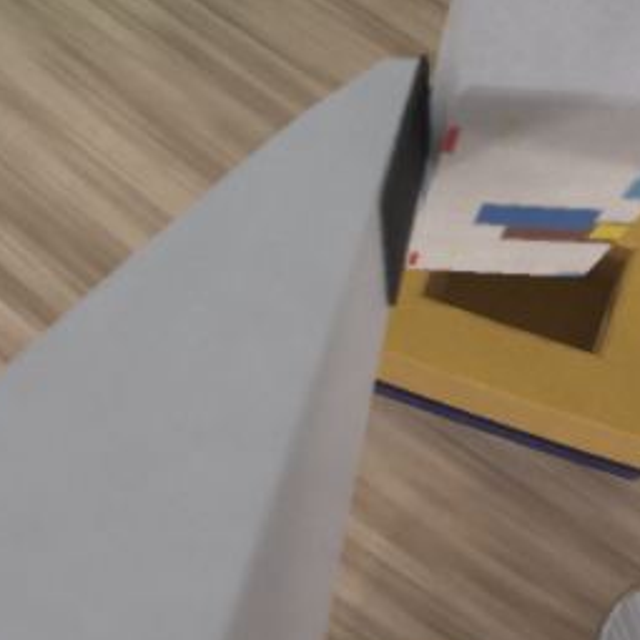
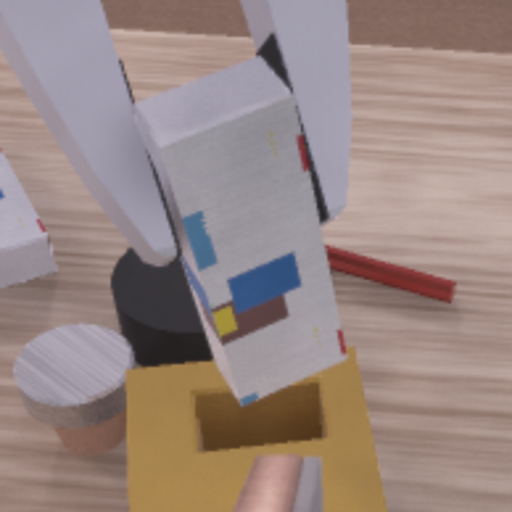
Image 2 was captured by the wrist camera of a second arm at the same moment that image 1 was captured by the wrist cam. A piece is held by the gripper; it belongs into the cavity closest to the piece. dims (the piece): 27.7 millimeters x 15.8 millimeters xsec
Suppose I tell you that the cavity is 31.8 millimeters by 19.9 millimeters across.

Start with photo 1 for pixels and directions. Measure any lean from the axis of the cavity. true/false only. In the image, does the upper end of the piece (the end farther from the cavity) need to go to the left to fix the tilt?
true
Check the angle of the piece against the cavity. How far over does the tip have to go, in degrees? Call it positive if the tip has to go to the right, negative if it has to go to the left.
+7.0°
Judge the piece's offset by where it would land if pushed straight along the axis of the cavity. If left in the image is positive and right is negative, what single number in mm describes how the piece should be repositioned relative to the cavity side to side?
-6.0 mm
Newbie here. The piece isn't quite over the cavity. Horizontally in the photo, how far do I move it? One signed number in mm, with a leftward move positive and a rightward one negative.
-6.0 mm
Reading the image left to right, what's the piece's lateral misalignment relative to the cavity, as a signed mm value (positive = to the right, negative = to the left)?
-6.0 mm
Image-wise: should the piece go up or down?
Down
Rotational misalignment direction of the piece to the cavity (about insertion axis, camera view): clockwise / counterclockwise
counterclockwise
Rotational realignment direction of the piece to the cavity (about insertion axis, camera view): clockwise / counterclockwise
clockwise
